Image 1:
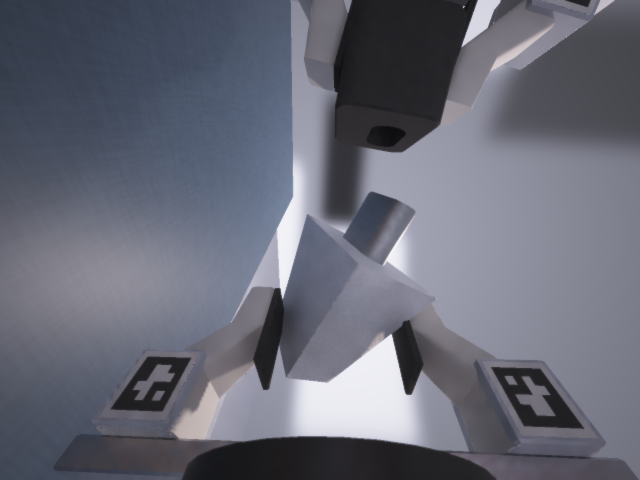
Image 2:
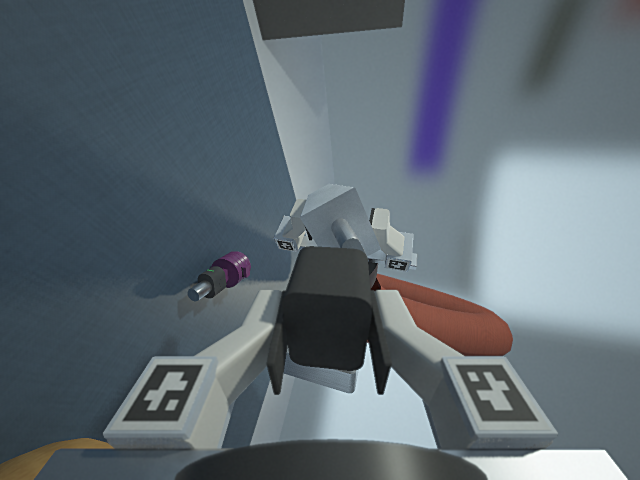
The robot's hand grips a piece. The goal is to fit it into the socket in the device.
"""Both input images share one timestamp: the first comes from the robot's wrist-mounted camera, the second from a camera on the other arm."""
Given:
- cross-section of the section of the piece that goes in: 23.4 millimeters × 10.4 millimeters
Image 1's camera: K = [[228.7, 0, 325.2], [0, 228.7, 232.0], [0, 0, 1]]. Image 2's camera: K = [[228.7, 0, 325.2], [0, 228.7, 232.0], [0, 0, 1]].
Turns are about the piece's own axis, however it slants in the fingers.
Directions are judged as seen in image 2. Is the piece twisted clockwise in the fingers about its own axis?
No
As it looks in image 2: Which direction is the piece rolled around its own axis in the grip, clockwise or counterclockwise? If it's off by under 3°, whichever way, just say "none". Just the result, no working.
Counterclockwise
